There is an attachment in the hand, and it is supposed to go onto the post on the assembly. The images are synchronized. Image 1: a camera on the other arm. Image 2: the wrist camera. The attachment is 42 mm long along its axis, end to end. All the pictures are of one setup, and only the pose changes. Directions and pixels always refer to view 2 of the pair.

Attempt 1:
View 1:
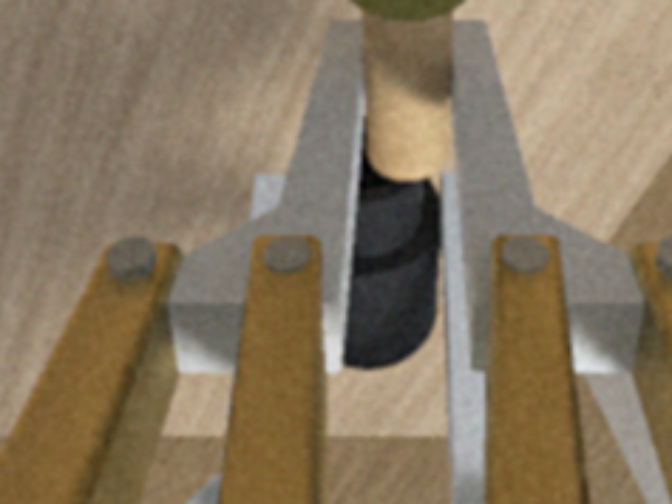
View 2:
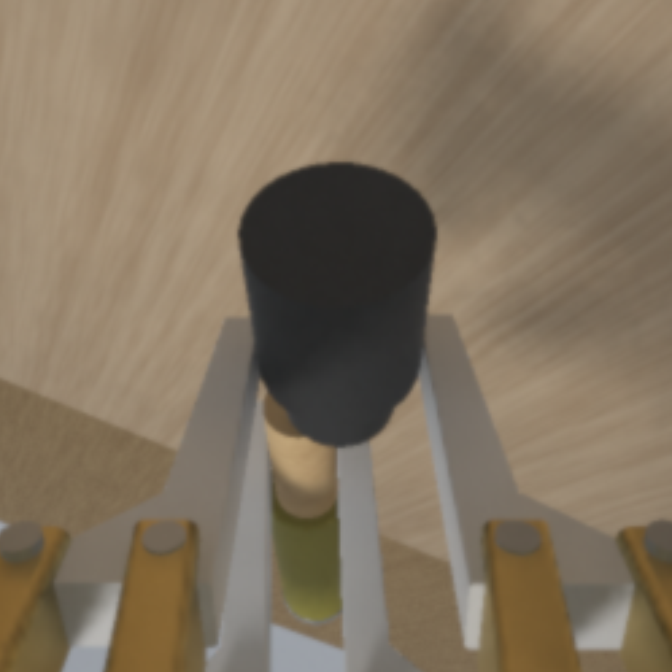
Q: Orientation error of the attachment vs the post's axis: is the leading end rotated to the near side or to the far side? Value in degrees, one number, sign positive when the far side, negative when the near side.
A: 0
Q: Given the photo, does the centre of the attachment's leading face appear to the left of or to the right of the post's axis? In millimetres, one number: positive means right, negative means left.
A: 7.1
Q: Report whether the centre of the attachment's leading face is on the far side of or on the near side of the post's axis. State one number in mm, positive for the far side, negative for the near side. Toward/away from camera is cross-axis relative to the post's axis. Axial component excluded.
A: -0.3
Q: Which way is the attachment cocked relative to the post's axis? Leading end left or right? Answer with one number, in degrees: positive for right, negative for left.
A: 0
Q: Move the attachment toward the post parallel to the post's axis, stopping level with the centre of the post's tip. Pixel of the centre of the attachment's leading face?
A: (339, 404)

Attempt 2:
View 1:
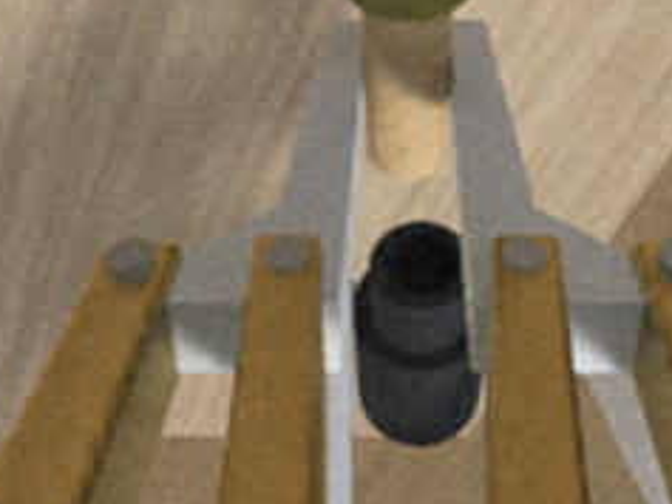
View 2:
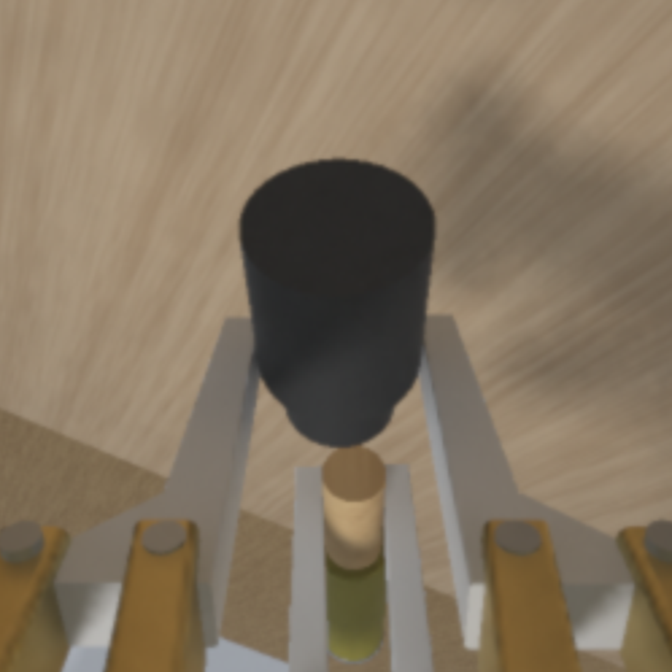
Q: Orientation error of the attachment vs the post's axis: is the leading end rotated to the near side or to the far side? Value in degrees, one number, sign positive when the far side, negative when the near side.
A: 0
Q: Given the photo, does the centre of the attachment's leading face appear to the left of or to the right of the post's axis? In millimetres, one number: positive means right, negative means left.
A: -2.6
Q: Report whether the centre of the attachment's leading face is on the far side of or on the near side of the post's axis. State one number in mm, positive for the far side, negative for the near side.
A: -1.6
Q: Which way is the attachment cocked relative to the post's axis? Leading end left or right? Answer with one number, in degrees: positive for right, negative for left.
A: 0
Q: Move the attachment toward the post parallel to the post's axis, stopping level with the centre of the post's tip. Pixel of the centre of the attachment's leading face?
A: (341, 480)

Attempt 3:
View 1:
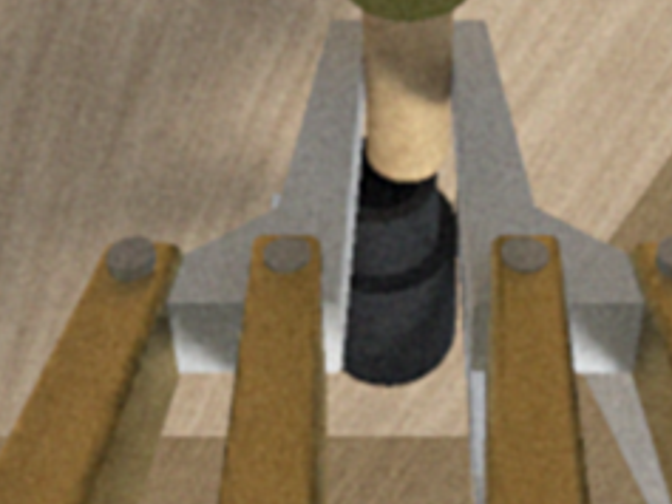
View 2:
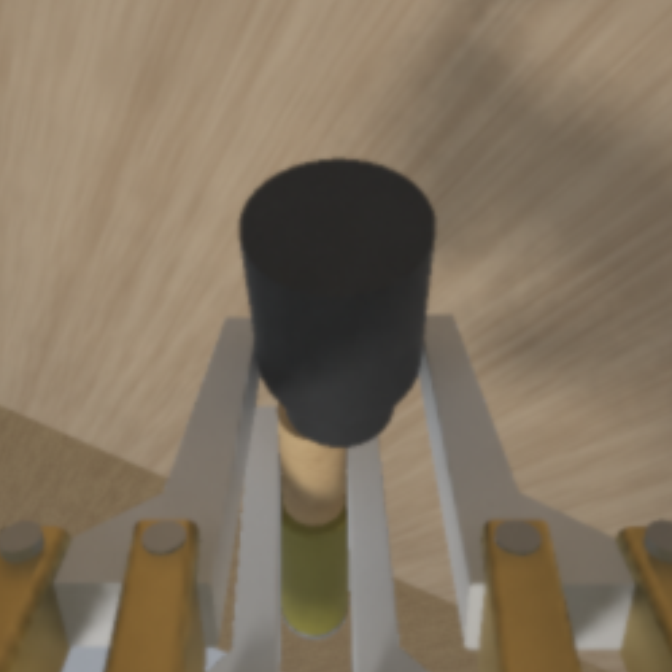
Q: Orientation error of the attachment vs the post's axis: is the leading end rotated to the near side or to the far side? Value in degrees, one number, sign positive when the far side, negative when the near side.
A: 0
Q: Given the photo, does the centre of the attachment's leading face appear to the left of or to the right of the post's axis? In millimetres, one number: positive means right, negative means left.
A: 4.7
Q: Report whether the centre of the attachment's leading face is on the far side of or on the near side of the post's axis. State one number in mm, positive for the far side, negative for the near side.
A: -1.3
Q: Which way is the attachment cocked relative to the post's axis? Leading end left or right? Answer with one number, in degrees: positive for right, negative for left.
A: 2
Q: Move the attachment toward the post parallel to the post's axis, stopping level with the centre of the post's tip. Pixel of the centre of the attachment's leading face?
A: (339, 416)

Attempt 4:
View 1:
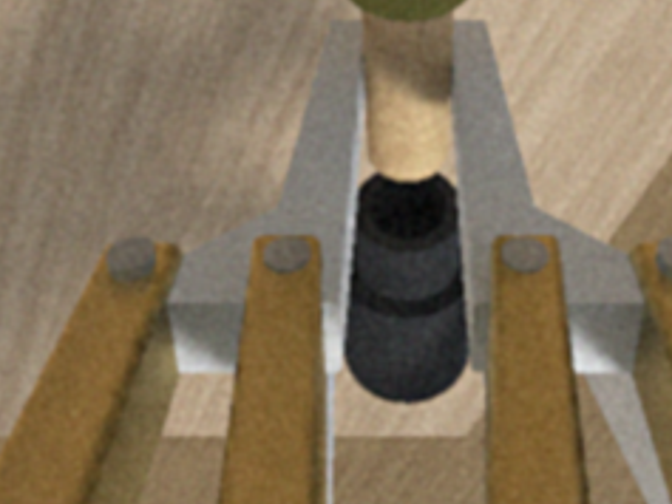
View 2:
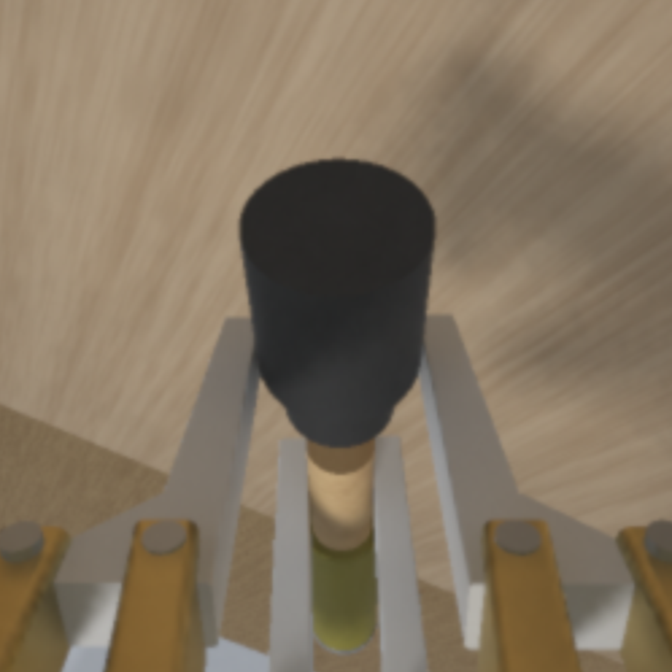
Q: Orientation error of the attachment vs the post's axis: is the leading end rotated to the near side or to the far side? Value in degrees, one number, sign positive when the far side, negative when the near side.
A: 0
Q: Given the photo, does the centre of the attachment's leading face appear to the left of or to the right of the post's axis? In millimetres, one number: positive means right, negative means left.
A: 0.0
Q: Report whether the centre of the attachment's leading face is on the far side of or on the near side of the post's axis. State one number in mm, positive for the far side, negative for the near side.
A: 0.0
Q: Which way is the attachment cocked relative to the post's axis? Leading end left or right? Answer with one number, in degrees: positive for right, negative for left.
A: 0
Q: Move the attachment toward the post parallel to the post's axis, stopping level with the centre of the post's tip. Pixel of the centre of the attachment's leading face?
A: (340, 443)

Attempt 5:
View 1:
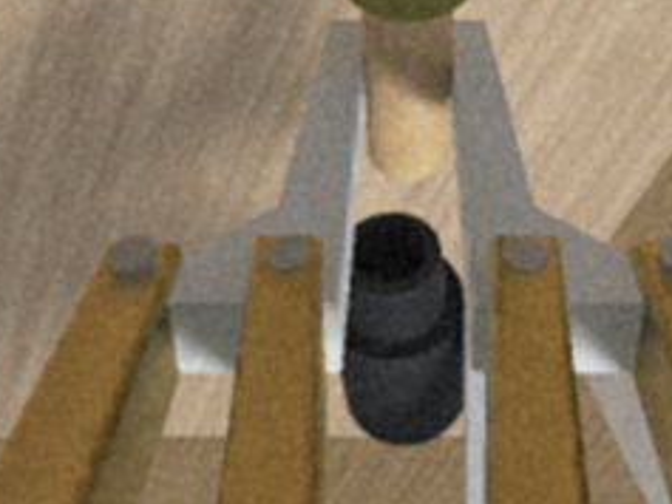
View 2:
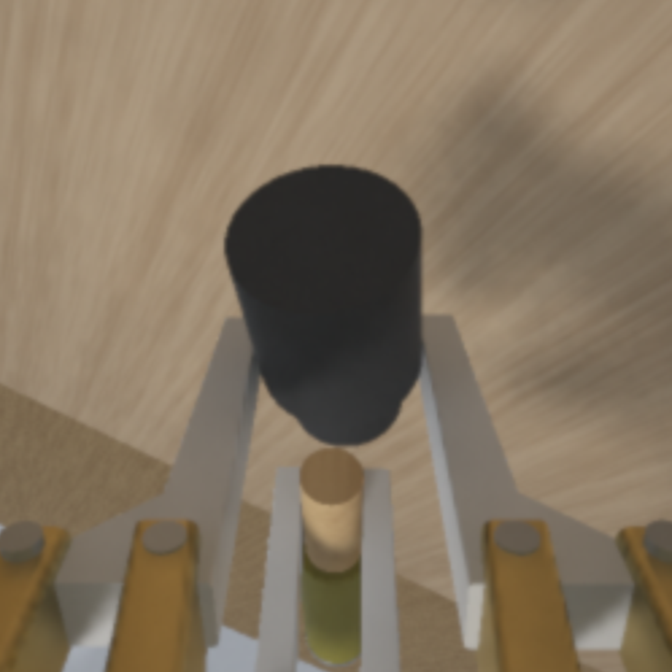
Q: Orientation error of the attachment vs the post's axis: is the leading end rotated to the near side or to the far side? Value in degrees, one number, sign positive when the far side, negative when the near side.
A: 3
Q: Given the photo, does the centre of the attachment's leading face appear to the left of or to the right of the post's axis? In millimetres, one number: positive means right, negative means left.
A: 3.3
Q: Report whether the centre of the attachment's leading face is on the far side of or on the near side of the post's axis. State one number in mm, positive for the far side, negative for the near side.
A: 0.1
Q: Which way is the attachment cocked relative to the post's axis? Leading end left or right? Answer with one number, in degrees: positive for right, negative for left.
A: 5
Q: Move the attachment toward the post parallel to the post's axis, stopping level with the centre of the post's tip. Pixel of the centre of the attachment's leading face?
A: (347, 475)

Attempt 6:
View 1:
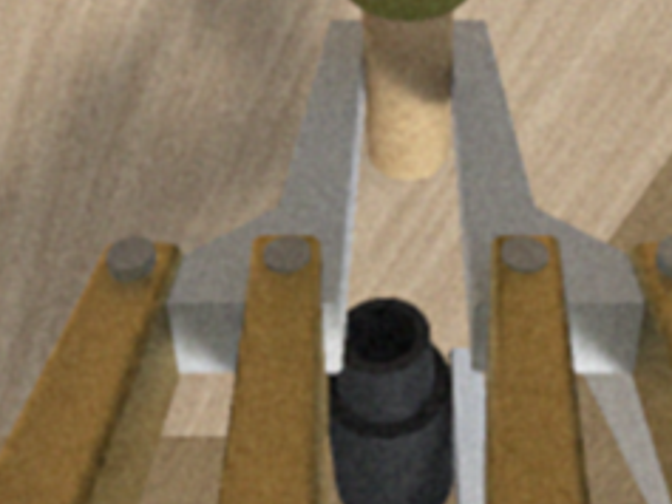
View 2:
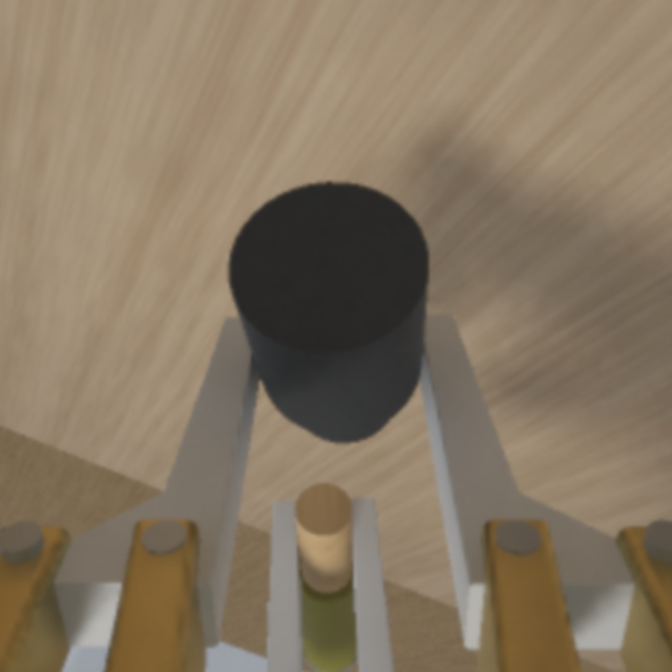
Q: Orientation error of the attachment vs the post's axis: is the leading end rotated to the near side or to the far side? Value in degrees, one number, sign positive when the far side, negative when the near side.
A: 11
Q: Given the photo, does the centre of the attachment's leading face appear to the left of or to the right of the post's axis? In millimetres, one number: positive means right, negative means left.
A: 4.8
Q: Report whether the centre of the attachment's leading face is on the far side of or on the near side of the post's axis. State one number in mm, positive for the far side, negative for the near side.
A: -2.5
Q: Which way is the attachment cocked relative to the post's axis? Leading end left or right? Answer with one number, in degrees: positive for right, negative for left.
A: 3
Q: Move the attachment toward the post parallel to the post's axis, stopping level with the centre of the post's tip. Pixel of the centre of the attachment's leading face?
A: (345, 518)
